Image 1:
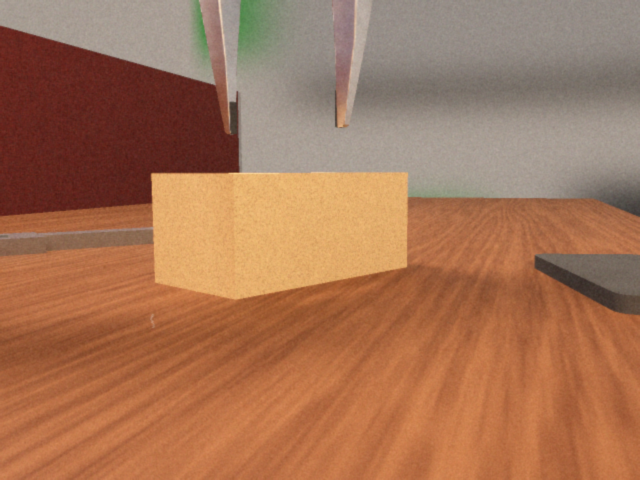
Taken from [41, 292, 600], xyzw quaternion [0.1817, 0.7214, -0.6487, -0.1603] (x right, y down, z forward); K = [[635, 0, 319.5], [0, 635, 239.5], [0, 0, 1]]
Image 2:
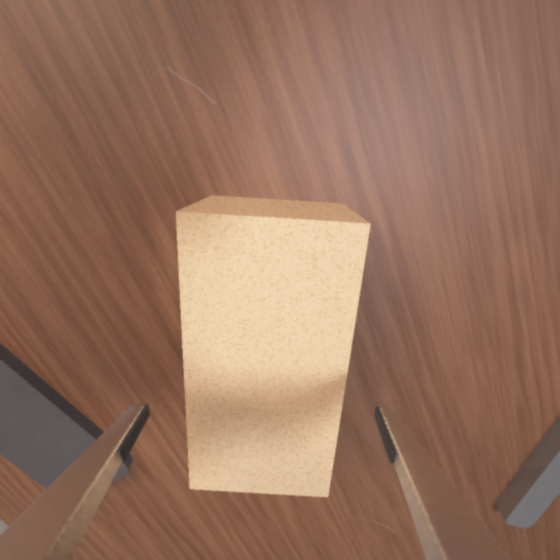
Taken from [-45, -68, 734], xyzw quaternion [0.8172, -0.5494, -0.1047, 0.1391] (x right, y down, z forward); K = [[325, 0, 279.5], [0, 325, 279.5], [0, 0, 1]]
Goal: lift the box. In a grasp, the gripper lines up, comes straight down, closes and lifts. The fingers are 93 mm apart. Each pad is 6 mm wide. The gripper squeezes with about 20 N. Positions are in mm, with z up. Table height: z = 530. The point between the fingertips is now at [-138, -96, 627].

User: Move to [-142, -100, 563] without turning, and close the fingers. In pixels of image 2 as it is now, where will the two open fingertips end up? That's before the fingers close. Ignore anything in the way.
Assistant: [196, 341] and [350, 342]

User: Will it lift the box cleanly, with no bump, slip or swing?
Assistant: Yes

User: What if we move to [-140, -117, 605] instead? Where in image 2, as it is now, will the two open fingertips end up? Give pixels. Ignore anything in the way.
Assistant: [208, 394] and [400, 396]

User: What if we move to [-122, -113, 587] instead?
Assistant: [218, 342] and [397, 343]

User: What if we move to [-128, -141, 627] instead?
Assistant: [258, 425] and [481, 428]
